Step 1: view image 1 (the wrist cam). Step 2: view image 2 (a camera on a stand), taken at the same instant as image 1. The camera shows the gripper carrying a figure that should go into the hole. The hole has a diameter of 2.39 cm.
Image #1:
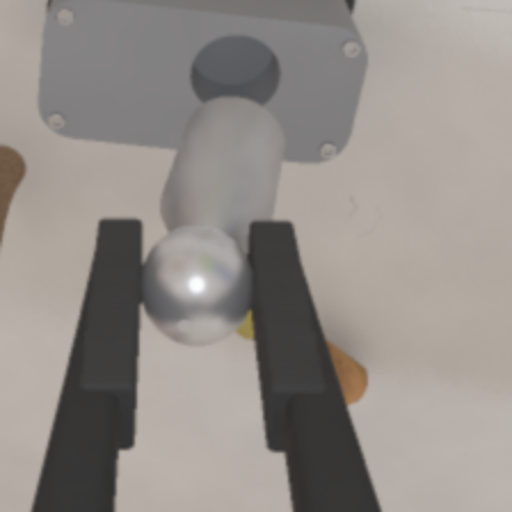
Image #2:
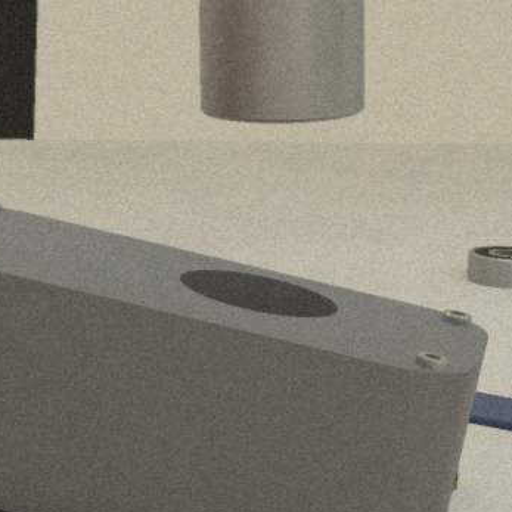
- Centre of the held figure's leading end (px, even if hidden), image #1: [234, 139]
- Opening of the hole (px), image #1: [235, 75]
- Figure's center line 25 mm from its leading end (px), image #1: [217, 204]
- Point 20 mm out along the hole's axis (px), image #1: [240, 115]
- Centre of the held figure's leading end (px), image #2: [282, 111]
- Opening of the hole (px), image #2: [258, 293]
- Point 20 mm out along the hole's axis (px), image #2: [286, 161]
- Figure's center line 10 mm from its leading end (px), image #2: [281, 41]
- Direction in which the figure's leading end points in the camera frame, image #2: [0.02, 0.96, 0.27]
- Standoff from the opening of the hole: 27.4 mm
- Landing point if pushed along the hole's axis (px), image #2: [244, 293]
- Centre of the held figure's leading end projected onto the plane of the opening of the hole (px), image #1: [227, 81]
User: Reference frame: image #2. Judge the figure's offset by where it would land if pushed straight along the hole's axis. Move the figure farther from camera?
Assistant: Yes
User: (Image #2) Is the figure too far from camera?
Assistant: No
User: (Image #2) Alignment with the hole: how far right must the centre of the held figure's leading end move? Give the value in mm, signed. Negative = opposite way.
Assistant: +2.0
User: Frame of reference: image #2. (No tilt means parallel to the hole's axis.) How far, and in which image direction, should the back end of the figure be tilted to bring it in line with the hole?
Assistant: 12° to the right
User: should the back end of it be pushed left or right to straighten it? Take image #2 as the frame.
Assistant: right
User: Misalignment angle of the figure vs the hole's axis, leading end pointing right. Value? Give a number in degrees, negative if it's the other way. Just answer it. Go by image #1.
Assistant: +12
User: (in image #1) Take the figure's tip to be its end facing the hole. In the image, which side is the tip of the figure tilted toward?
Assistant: Right
